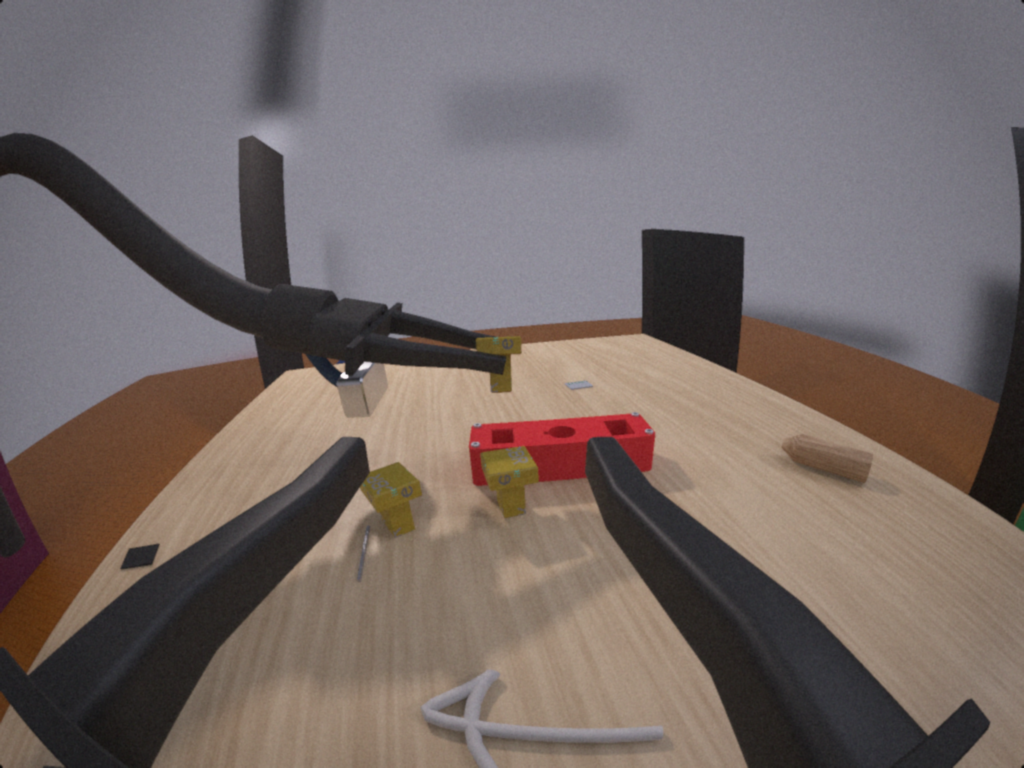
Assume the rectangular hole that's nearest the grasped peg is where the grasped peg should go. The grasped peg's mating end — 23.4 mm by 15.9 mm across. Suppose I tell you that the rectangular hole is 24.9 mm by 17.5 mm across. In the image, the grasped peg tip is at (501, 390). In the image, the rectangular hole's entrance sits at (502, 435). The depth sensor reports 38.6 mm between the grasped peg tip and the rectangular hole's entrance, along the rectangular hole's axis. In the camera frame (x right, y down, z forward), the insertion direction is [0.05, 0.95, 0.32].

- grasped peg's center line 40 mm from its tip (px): (499, 339)
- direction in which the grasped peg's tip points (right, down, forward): [0.04, 0.99, 0.11]
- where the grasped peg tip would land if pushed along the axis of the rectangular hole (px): (504, 435)
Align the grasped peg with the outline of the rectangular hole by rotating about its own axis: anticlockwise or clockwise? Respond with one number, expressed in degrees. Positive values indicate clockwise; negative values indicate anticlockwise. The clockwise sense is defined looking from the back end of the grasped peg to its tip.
-2
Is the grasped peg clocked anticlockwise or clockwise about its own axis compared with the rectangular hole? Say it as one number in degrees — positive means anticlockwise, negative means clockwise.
-2
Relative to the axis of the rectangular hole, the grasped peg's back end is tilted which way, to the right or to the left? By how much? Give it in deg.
right, 1°
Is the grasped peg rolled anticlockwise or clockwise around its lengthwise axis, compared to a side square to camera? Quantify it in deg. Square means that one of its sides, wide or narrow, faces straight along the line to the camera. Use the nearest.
clockwise, 2°
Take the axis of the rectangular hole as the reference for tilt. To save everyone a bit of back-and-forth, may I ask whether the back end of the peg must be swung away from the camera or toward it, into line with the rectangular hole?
Toward
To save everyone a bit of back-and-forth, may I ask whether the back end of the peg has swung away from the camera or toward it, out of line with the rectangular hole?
Away
